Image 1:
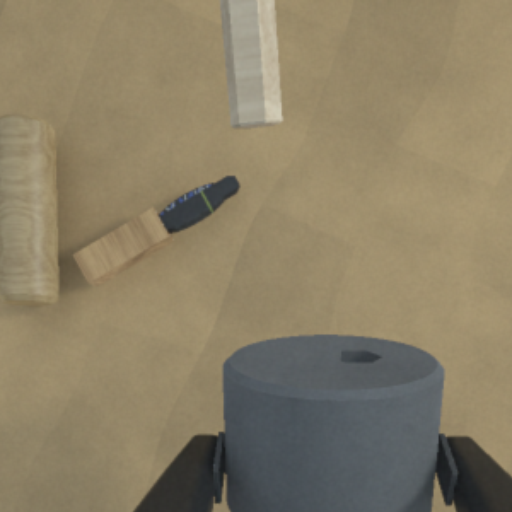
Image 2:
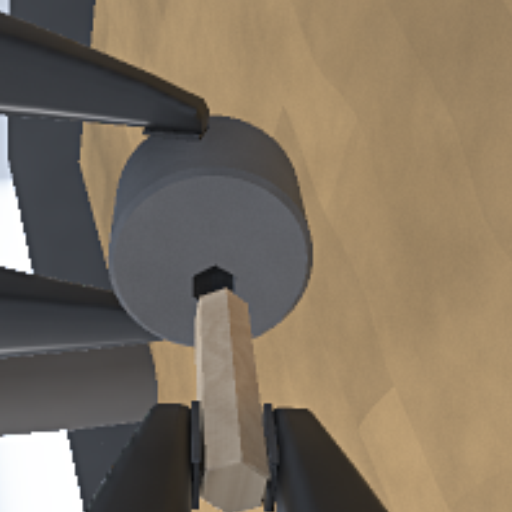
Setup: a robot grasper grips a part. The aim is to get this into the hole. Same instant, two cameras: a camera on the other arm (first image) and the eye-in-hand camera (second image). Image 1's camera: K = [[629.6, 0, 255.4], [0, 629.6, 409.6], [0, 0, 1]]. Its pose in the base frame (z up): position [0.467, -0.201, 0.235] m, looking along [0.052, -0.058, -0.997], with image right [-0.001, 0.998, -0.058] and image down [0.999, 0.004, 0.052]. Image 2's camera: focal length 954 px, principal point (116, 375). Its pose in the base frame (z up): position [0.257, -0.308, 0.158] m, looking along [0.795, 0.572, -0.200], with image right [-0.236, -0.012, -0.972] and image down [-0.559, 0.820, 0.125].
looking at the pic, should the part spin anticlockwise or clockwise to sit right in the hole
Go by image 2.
anticlockwise

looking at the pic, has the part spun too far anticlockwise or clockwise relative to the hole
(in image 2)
clockwise

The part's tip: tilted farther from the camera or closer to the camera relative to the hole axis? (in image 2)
farther

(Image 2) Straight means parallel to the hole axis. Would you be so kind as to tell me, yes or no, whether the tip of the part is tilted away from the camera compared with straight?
Yes

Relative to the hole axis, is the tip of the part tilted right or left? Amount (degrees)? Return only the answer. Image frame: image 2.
0.4° left

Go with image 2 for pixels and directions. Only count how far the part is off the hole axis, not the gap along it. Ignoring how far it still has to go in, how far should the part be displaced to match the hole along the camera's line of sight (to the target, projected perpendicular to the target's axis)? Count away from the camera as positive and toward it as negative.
+23.6 mm

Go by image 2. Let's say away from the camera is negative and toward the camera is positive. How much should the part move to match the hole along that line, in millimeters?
-23.6 mm
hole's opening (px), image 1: (356, 356)
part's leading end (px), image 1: (256, 125)
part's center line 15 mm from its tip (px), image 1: (250, 46)
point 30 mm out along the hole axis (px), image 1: (361, 228)
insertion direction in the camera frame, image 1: [0.01, 0.94, 0.34]
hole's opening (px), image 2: (214, 286)
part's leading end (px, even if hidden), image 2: (220, 311)
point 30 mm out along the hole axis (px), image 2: (217, 350)
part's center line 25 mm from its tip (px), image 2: (225, 375)
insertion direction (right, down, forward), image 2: [0.06, -0.57, 0.82]
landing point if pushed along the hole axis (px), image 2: (214, 203)
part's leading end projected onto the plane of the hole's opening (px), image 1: (259, 358)

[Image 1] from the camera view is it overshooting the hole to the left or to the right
to the left

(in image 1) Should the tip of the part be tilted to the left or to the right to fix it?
The tip should be tilted to the left.
